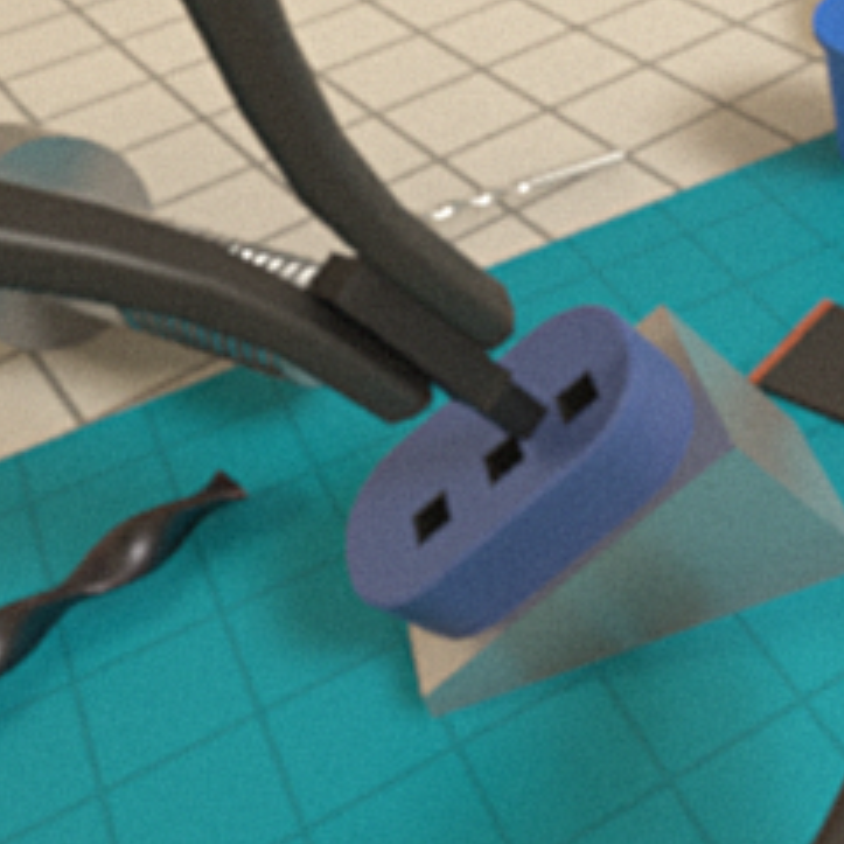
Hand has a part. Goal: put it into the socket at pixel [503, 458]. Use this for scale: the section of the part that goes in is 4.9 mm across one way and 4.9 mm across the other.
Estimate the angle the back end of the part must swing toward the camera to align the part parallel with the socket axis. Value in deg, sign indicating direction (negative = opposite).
+1
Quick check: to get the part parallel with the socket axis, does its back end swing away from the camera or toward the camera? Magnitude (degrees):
1° toward
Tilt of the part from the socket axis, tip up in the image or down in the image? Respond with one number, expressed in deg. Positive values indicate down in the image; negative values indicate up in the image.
+2
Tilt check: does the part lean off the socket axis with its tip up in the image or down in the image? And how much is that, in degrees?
2° down
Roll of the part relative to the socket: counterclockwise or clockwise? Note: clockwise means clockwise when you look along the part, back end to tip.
counterclockwise
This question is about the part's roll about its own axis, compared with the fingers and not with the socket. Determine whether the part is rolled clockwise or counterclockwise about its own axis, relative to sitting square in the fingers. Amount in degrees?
Can't tell exactly from this view: somewhere between 13° counterclockwise and 48° counterclockwise. A closer look or another angle would help.
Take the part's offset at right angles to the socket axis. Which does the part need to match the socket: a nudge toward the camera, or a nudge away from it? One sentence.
It needs a nudge away from the camera.
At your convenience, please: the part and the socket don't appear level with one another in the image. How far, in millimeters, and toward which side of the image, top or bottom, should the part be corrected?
Toward the bottom, 5.3 mm
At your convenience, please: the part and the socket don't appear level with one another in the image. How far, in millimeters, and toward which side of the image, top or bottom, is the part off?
Toward the top, 5.3 mm
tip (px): (528, 421)
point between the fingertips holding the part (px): (458, 363)
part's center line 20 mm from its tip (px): (408, 331)
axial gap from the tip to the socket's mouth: 2.1 mm
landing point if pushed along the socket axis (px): (539, 429)
